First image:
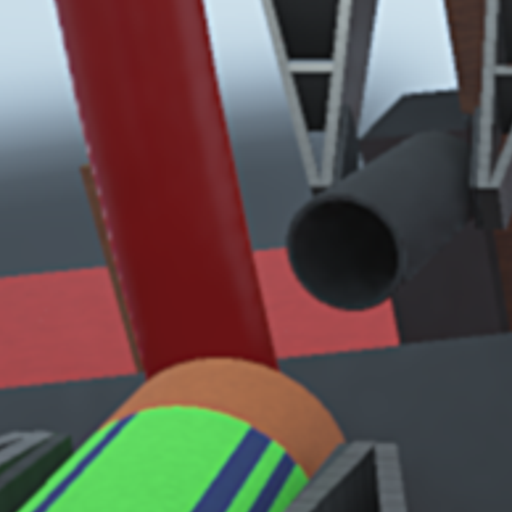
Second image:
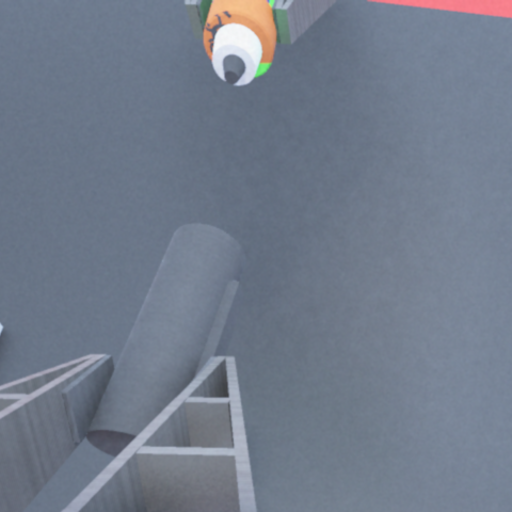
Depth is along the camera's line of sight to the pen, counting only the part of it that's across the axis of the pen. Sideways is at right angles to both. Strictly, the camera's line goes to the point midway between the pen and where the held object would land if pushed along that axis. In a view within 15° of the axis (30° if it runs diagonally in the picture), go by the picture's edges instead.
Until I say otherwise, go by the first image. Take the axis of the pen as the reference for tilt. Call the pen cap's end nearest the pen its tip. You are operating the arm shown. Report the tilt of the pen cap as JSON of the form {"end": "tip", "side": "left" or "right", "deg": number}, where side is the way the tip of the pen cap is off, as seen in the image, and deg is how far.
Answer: {"end": "tip", "side": "left", "deg": 7}

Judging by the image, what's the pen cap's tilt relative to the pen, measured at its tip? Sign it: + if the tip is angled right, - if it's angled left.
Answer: -7°

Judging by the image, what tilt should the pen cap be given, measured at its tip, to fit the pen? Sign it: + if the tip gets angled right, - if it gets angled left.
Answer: 7°

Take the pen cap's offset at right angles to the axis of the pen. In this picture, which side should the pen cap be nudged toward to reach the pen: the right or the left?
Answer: It should be nudged toward the right.
